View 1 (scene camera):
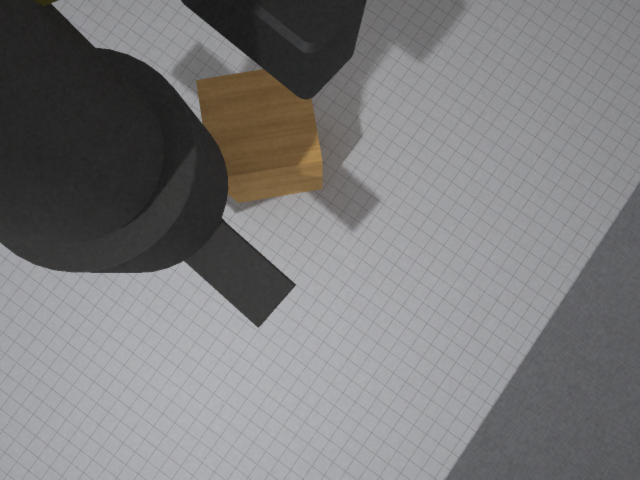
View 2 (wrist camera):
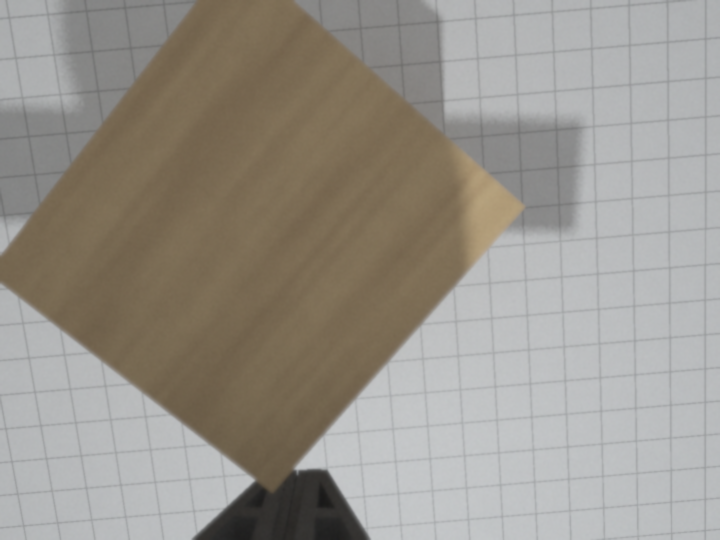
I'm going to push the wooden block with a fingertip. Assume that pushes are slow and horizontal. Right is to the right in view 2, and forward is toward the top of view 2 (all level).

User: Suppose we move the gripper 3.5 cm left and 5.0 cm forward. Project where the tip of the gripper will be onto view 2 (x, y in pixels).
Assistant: (106, 248)

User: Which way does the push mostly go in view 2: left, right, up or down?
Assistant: up

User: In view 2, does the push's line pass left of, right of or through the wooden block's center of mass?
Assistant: Left of it

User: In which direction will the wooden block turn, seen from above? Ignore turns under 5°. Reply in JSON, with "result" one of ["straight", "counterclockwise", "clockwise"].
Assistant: {"result": "clockwise"}

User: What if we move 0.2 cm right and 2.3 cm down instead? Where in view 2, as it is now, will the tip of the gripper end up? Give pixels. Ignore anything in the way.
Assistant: (315, 445)

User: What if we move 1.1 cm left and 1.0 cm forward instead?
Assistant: (240, 452)
